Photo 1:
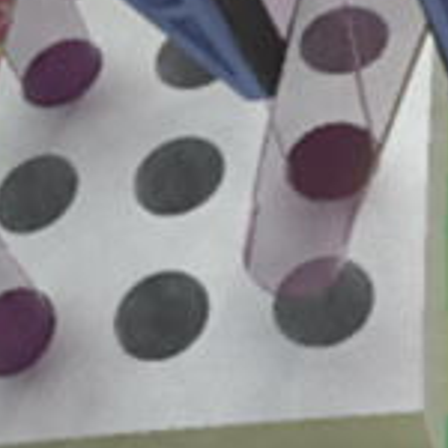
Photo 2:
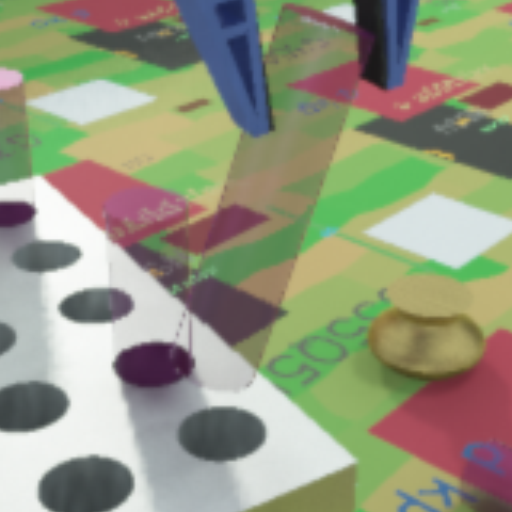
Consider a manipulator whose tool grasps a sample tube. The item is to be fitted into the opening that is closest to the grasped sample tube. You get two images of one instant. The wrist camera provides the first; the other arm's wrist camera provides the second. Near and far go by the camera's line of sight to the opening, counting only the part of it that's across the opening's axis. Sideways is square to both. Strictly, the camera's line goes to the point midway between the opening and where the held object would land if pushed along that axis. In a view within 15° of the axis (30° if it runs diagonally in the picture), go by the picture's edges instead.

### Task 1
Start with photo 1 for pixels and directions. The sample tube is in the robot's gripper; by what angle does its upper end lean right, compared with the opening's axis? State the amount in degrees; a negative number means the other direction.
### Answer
16.2
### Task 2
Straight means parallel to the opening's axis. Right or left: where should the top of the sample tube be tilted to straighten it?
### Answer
left
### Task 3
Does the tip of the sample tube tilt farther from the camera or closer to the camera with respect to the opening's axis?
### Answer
Farther
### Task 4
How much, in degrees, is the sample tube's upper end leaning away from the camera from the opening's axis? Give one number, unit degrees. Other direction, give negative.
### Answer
-9.7
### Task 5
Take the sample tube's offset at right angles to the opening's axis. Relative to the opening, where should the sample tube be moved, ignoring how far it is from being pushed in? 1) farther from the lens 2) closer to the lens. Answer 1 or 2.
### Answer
2
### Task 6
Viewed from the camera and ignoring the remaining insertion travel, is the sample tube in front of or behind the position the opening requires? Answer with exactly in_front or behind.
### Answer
behind
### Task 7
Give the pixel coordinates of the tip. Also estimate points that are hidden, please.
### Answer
(292, 254)
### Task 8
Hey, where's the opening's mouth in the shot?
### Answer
(323, 301)
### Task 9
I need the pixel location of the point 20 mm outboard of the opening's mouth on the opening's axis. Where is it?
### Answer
(299, 236)
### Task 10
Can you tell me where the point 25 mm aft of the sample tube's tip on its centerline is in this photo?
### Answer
(315, 169)
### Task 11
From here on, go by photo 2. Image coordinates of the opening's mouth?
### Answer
(222, 432)
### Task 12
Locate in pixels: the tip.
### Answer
(210, 371)
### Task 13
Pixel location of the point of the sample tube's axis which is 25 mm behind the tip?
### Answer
(251, 249)
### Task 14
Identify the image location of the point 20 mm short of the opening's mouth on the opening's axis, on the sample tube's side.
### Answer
(221, 344)
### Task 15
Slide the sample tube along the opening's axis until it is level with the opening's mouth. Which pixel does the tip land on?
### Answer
(212, 436)
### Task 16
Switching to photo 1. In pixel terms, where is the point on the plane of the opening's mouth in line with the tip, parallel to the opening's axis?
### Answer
(310, 301)
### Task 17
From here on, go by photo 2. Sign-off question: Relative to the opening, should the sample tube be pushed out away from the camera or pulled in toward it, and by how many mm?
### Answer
Out away from the camera, 1 mm
